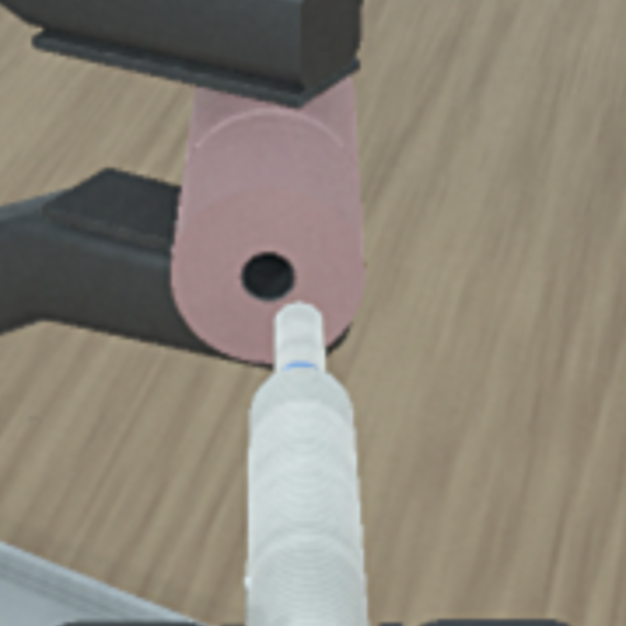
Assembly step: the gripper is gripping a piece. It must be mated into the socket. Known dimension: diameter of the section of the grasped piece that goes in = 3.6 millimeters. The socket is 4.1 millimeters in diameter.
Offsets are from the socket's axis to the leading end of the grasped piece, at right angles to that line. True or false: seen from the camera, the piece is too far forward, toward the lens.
True
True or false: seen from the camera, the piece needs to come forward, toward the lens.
False
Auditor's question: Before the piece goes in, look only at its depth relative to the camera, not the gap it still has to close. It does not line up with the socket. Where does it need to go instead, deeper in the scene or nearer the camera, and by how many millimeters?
Deeper in the scene, 0.9 mm
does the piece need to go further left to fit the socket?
yes
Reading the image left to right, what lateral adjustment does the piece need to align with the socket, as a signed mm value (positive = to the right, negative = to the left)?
-2.4 mm
